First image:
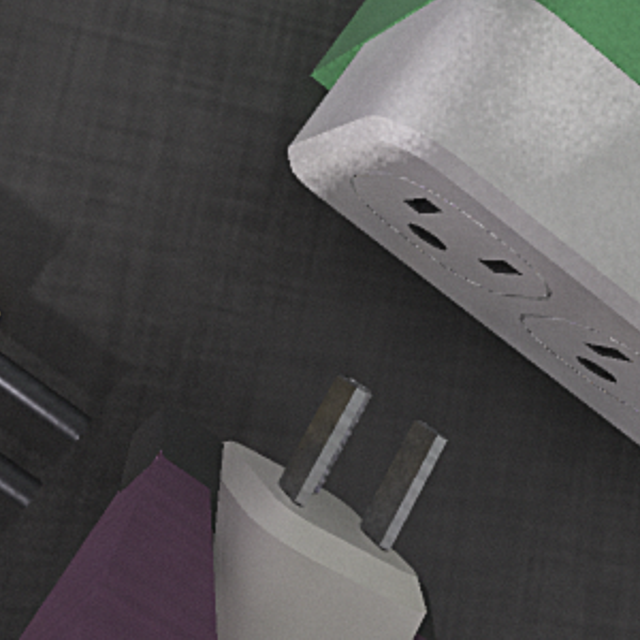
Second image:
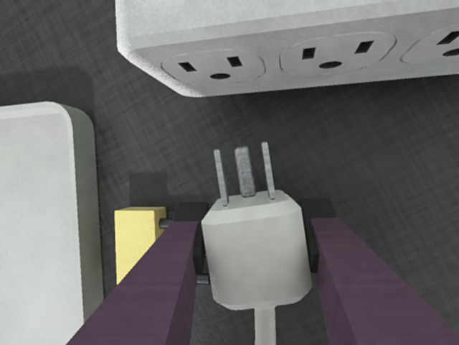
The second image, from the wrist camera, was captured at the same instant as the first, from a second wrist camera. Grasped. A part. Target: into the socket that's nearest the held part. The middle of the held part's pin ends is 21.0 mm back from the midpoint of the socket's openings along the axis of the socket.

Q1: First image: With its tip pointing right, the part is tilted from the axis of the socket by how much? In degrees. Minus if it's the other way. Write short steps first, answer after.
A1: Tip at (376,394)
30 mm back along its center line: (257,611)
If it were straight, that would be at (239,604)
The difference has a component of 19.8 px right
At about 8.41 px/mm, that's 19.8 / 8.41 = 2.4 mm
Its rear end leans asin(2.4 / 30) = 5° that way, so its tip points left
Final answer: -5

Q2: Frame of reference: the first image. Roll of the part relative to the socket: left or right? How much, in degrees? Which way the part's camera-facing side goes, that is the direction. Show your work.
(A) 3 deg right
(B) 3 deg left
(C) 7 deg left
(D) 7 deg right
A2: Across its tip, its midline runs from (332,368) to (418,418)
Matched to the socket, that would run from (330,367) to (420,420)
So it's rolled about 7° right
Final answer: D

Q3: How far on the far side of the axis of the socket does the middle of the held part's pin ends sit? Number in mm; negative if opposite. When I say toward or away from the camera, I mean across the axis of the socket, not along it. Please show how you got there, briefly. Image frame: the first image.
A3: The first image: tip at (376,394), socket at (444,236)
The second image: tip at (240,146), socket at (215,70)
Let g be the gap along the axis, d the offset away from the first image's camera, and s the offset to the right in the first image
s ≈ 3.6 mm
In the first image it looks 21.8 mm out along the axis: 0.97 g + 0.24 d = 21.8
In the second image it looks 6.4 mm across the axis (right is positive): 0.54 d + 0.84 s = 6.4
Solving: g = 20.9 mm, d = 6.3 mm
Final answer: 6.3

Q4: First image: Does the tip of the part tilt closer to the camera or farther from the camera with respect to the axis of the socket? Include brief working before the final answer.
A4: Tip at (376,394)
30 mm back along its center line: (257,611)
If it were straight, that would be at (239,604)
The difference has a component of 3.7 px farther from the camera
At about 1.51 px/mm, that's 3.7 / 1.51 = 2.5 mm
Its rear end leans asin(2.5 / 30) = 5° that way, so its tip points closer to the camera
Final answer: closer
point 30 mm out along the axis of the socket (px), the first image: (312,436)
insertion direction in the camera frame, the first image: [0.57, -0.78, 0.25]
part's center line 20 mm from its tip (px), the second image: (251,214)
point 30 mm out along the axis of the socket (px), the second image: (220,178)
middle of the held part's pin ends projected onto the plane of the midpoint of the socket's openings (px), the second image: (237,73)
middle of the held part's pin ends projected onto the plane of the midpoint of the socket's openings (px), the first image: (462,261)

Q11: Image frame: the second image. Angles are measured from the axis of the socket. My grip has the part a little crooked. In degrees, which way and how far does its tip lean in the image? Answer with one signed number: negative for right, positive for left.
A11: 6°

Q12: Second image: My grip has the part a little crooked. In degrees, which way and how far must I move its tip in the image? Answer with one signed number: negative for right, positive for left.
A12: -6°
